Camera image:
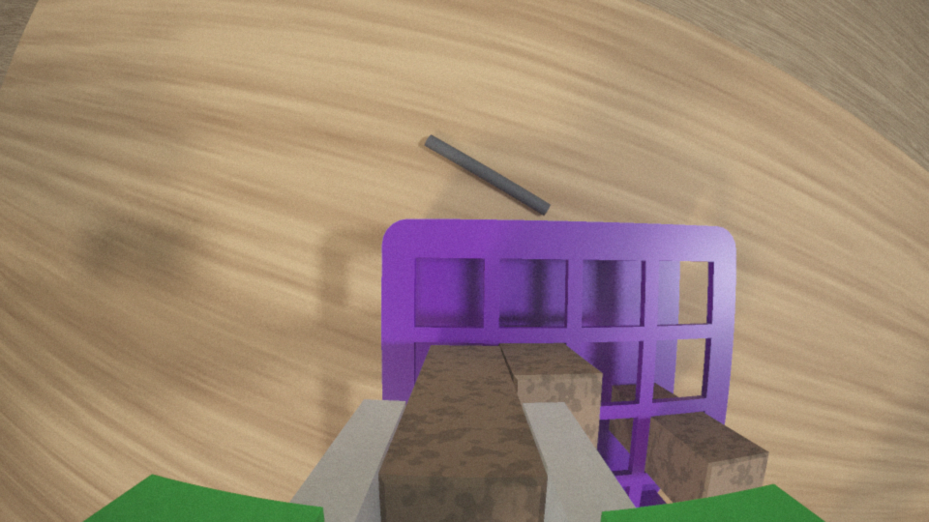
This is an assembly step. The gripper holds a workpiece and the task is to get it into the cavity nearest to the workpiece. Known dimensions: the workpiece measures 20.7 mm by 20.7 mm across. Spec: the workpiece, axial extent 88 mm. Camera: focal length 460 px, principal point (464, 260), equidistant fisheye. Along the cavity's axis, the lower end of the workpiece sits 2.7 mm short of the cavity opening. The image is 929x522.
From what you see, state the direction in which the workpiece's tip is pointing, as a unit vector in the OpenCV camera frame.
[0.00, -0.01, 1.00]
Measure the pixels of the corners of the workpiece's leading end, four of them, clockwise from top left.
(434, 347), (496, 348), (494, 406), (433, 405)
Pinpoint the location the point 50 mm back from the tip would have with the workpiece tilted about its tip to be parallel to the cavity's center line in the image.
(464, 435)
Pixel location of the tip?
(464, 377)
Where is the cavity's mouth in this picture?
(448, 376)
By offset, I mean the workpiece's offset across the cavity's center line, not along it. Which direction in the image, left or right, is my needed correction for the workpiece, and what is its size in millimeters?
Left, 5.1 mm
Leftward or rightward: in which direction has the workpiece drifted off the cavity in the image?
Rightward
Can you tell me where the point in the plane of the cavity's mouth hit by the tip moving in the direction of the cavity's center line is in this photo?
(464, 375)
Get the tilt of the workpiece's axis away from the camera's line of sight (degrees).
15°
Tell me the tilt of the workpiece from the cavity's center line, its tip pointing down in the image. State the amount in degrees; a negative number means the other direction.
-1
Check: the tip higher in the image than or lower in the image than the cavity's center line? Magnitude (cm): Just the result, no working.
higher, 0.02 cm
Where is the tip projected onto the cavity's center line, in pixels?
(448, 378)
